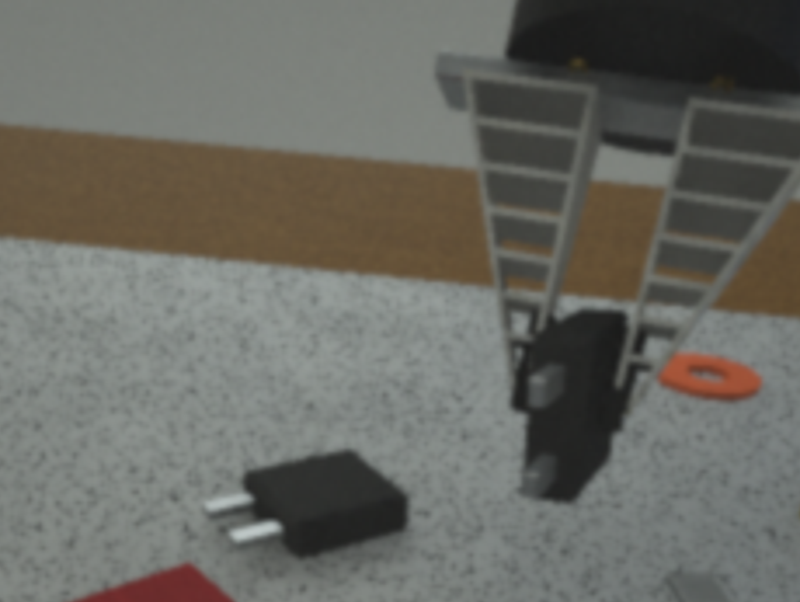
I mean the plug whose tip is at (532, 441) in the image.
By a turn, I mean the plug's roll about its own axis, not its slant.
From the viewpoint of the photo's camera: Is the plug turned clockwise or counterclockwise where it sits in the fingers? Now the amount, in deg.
7° counterclockwise

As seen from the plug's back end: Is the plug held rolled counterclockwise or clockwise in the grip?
Clockwise
